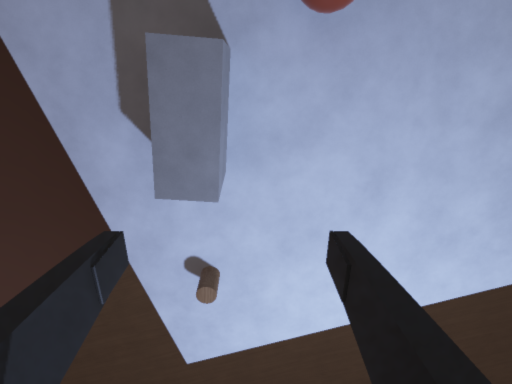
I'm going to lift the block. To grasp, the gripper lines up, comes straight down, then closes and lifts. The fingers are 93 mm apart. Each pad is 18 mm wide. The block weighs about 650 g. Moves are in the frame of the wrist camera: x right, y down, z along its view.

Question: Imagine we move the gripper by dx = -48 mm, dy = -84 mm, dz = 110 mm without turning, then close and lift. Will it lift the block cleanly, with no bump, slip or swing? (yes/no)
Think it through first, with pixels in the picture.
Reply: Open fingertips: (127, 122) and (238, 123)
Their height above the table: 89 mm
Way in: clear.
The fingers overlap it by 3 mm from their tips.
Width at the pads: 59 mm
Once gripped, the pads press on it head-on.
Weight: about 650 g
Center of mass: (195, 119), 3 mm horizontally from the middle of where it's gripped
The pads can hold that.
Answer: yes

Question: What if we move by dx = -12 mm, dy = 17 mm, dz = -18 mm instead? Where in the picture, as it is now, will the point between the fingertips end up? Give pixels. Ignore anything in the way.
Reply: (194, 298)

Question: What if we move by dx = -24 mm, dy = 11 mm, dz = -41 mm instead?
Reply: (142, 304)

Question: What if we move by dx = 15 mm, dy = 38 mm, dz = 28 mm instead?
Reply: (258, 304)

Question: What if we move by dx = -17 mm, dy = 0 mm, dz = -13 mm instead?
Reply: (183, 252)
